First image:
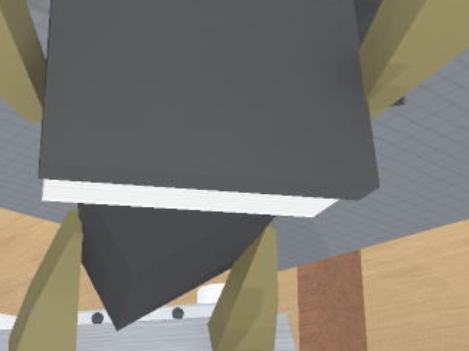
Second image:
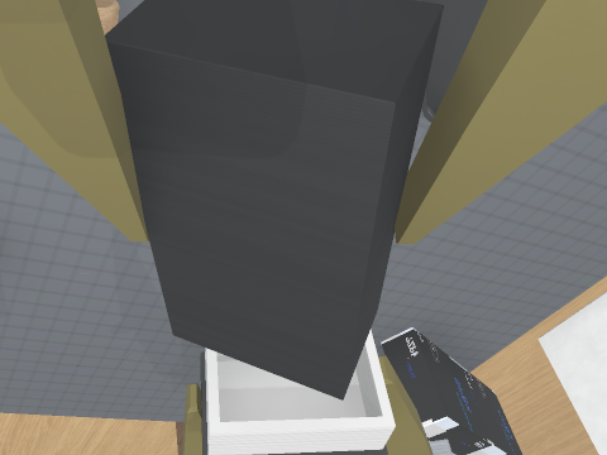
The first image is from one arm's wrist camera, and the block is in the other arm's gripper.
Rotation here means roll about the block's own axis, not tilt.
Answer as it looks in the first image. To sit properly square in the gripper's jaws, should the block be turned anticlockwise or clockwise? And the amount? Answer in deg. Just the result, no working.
Clockwise, 24°
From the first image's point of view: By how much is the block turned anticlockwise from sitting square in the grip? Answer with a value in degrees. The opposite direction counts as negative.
24
